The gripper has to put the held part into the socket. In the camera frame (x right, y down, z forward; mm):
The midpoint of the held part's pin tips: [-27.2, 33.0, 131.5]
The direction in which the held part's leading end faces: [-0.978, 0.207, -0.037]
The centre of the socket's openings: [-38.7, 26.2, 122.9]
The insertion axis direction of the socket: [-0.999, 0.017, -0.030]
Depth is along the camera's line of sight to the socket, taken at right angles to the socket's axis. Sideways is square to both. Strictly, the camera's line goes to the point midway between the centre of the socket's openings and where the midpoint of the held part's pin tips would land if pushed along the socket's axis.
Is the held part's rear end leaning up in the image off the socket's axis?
yes

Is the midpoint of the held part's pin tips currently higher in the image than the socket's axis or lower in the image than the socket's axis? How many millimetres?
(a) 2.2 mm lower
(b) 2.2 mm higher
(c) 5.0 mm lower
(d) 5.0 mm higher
c

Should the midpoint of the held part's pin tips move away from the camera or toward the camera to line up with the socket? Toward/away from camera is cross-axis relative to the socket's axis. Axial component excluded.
toward
